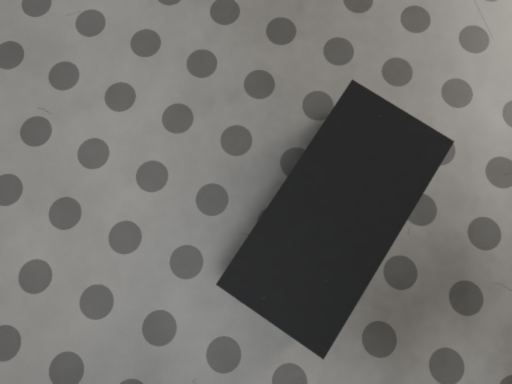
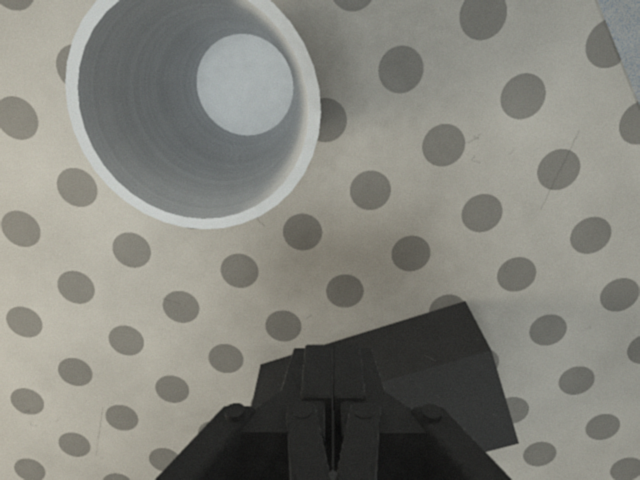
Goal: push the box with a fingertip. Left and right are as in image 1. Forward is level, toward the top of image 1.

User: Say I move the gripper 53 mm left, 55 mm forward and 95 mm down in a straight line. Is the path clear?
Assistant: No
